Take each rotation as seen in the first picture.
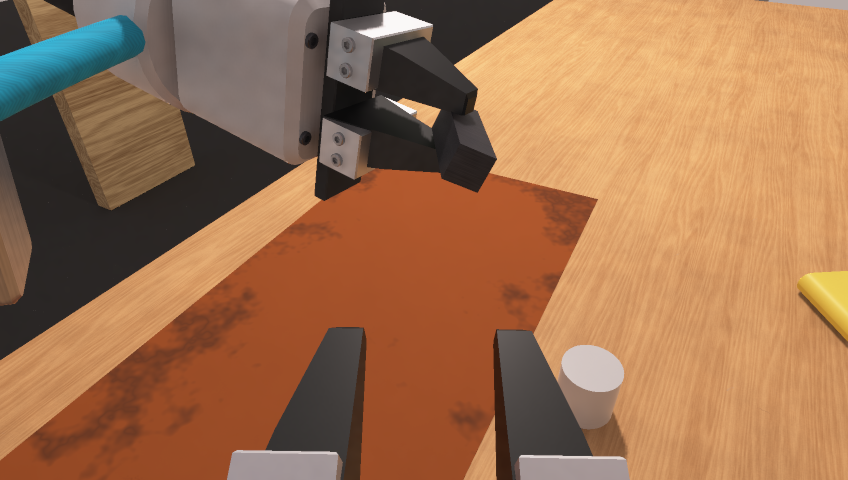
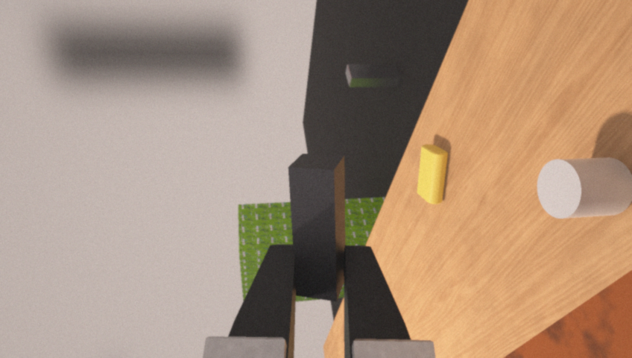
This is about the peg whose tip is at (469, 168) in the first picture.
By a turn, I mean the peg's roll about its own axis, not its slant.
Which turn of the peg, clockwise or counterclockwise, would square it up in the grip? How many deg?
15 degrees counterclockwise

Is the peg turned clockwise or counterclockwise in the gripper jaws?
clockwise
